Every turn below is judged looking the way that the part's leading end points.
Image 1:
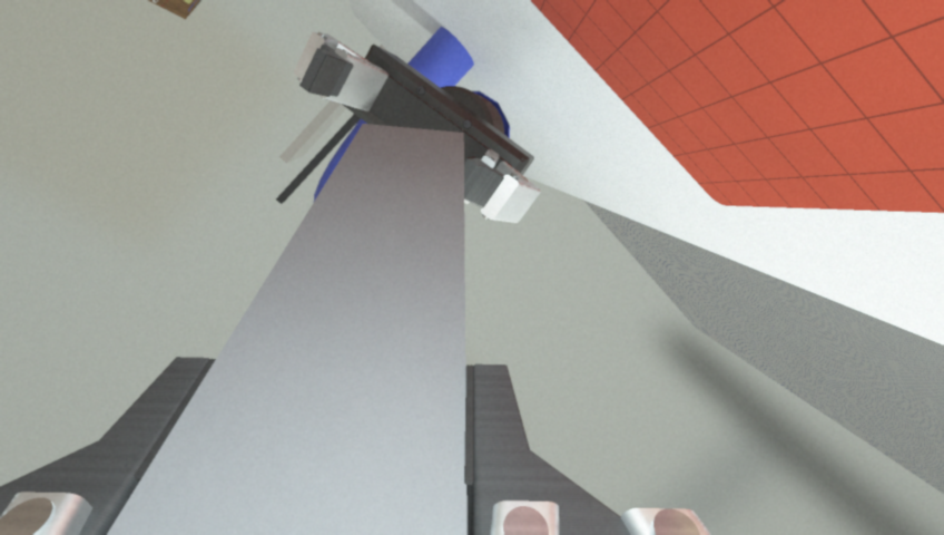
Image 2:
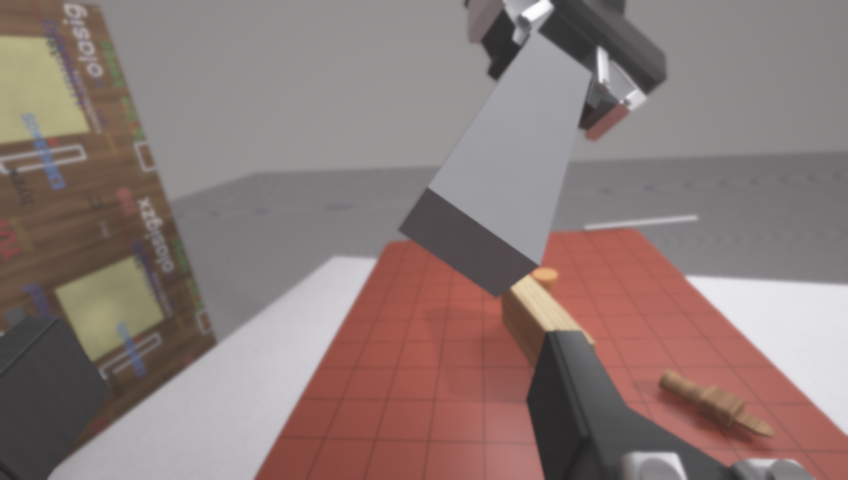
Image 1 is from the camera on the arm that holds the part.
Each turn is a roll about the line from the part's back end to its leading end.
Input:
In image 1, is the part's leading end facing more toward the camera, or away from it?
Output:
away
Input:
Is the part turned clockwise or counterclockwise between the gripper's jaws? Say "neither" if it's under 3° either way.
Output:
clockwise
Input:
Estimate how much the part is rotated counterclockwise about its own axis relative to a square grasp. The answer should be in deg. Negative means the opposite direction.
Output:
-4
